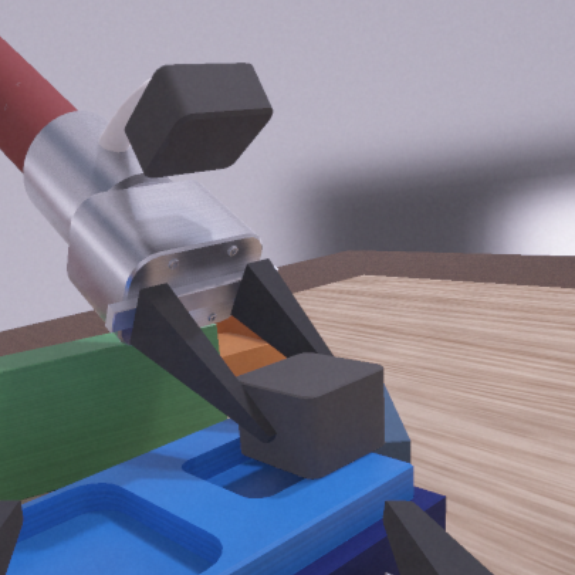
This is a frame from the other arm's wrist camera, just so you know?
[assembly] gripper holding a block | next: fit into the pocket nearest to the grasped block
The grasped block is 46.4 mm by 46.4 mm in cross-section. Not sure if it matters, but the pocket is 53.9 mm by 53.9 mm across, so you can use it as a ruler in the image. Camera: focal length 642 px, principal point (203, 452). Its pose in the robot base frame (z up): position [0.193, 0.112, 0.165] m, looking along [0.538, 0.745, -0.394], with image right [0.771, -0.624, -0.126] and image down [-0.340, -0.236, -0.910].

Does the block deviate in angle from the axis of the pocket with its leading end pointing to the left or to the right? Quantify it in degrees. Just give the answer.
0°
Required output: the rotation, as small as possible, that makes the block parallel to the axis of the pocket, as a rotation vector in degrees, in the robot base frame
[0, 0, 0]
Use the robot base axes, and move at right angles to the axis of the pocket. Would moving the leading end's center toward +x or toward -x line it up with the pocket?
-x
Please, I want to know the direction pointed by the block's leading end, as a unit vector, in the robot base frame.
[0.00, 0.00, -1.00]
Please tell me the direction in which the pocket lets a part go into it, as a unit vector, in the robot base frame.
[0.00, 0.00, -1.00]
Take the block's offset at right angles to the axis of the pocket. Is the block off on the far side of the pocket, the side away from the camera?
Yes
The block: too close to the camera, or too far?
Too far
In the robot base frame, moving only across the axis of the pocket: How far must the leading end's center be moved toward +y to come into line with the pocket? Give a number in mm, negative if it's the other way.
9.8
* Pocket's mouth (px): (260, 460)
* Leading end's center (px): (312, 448)
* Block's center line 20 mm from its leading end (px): (309, 405)
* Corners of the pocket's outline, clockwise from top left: (172, 466), (262, 427), (352, 453), (258, 503)
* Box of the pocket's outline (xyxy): [172, 427, 352, 503]
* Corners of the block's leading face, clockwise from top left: (238, 453), (310, 421), (388, 443), (314, 481)
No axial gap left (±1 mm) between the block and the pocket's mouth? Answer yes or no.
Yes
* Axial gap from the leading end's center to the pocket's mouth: 0.2 mm
